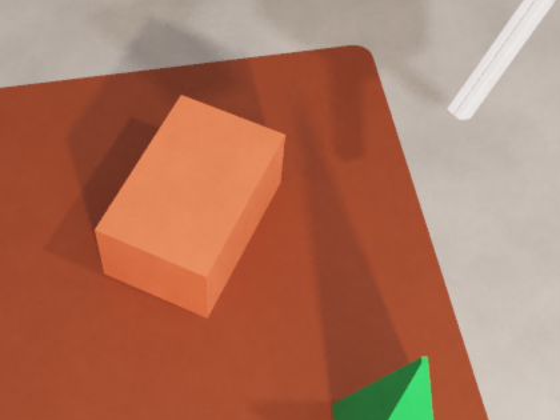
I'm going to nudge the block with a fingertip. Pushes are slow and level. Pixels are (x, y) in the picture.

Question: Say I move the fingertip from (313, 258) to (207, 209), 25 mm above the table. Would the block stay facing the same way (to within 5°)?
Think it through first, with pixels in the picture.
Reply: In the picture, it goes mostly left.
The center of mass is at (194, 204).
The push's line passes through the center of mass.
Pushing left, through the center of mass, slides it with almost no turn.
Answer: Yes
